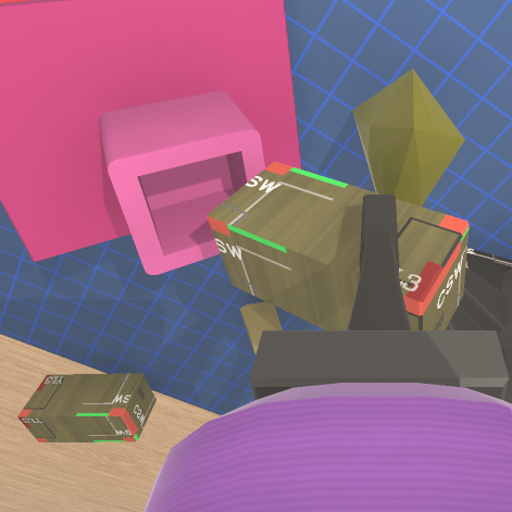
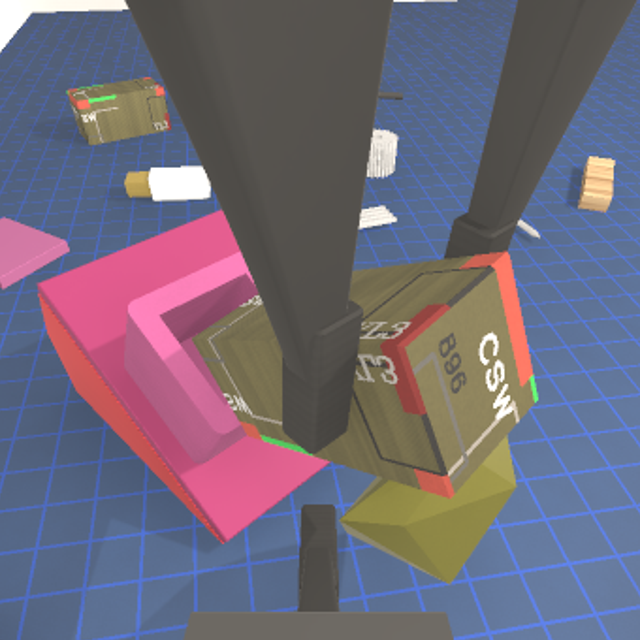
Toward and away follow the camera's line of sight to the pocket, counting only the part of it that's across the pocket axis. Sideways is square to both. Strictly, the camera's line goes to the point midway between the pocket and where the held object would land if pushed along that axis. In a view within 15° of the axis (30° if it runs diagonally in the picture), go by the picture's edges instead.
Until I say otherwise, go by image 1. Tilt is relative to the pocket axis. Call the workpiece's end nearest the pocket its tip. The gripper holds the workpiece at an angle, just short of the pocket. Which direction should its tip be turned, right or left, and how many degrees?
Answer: Right, 29.4 degrees
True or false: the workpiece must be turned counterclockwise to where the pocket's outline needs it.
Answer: False
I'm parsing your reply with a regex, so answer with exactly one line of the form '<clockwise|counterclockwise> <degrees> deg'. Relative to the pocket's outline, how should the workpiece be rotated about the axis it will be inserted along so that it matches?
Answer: clockwise 5.4 deg
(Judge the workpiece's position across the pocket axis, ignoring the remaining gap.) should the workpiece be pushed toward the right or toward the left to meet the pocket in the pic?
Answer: toward the left
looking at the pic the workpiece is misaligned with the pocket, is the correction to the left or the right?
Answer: to the left
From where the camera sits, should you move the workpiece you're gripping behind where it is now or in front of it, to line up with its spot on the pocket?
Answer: In front
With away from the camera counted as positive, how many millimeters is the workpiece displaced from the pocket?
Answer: 6 mm
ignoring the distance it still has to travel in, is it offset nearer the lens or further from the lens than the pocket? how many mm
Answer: further from the lens, 6 mm
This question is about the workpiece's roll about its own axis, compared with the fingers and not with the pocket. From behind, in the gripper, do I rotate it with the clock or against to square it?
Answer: with
